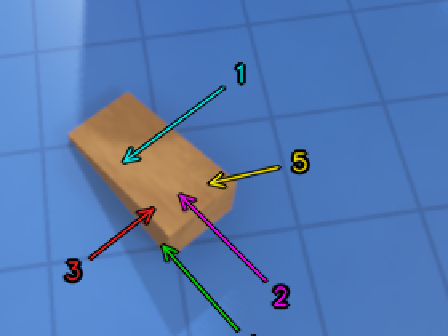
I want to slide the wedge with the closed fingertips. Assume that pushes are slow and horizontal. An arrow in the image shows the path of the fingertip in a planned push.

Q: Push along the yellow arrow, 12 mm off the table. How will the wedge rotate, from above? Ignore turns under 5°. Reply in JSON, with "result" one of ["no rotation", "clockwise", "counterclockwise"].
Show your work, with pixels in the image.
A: The push goes from (278, 167) to (210, 183).
In the image, it goes mostly left.
The center of mass is at (160, 178). Projected to the push's height, it's at (160, 172).
The push's line passes below the center of mass.
Pushing left, below the center of mass, turns it clockwise.
Answer: {"result": "clockwise"}
